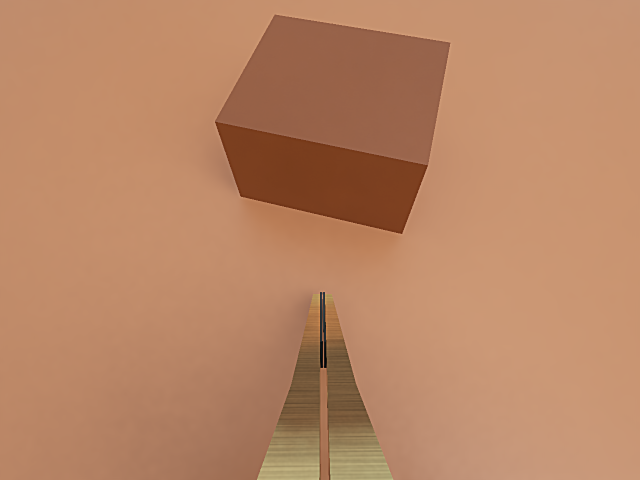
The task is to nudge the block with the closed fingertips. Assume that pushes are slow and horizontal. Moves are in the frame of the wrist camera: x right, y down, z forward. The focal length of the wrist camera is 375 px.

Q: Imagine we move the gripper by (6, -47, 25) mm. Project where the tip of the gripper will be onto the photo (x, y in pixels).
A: (336, 182)

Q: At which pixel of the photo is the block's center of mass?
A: (338, 124)

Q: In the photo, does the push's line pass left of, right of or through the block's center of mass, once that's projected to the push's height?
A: Through it

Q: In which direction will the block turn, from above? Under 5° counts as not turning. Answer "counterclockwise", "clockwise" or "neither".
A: neither
